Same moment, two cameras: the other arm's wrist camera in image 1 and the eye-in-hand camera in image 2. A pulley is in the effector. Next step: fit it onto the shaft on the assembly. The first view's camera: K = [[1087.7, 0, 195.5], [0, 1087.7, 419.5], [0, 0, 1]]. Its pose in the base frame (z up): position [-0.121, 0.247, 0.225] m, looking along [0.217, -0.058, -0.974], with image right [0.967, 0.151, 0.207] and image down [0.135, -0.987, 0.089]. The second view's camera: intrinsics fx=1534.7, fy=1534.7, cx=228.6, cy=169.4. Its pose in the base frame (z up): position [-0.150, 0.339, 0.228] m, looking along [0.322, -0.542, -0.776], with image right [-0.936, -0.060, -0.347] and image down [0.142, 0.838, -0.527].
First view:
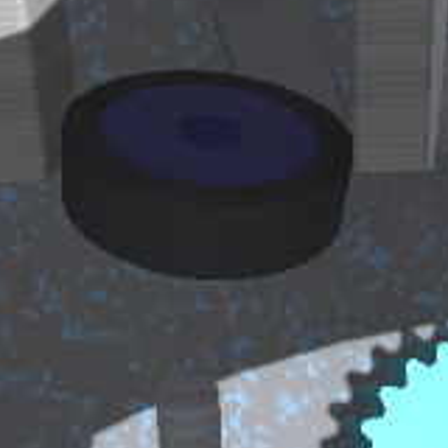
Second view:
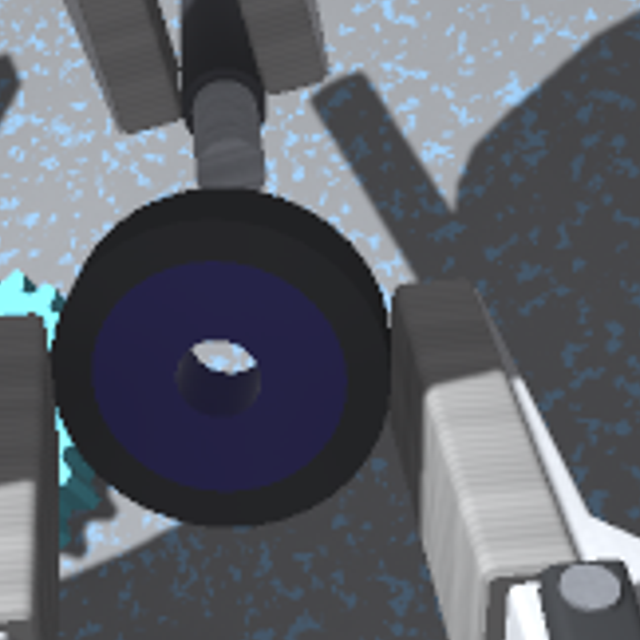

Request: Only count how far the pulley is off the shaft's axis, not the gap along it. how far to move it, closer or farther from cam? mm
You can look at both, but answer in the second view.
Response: closer, 9.6 mm

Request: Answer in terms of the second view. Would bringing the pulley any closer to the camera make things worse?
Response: No

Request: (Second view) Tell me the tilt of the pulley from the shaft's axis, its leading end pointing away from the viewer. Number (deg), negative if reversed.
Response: 4

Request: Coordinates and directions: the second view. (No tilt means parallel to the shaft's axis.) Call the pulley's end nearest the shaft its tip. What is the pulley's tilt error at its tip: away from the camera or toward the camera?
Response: The tip is off by 4° away from the camera.

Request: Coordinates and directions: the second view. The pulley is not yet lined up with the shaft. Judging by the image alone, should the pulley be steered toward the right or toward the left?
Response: Toward the right

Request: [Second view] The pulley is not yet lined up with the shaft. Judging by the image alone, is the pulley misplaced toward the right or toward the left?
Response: Toward the left

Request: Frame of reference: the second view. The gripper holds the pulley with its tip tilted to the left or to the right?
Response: The tip is tilted to the right.

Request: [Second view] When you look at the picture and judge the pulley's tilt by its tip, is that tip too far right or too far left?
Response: The tip is too far right.

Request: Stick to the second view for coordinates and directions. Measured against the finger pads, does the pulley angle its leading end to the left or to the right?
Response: Right
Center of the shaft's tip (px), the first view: (187, 393)
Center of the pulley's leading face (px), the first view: (202, 205)
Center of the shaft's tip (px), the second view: (230, 173)
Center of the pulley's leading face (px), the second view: (228, 336)
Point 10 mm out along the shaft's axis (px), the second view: (234, 208)
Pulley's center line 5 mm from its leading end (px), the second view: (223, 357)
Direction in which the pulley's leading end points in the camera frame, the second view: [0.10, -0.33, 0.94]
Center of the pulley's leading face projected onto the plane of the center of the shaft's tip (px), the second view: (221, 248)
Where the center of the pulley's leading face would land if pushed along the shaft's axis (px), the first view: (208, 352)
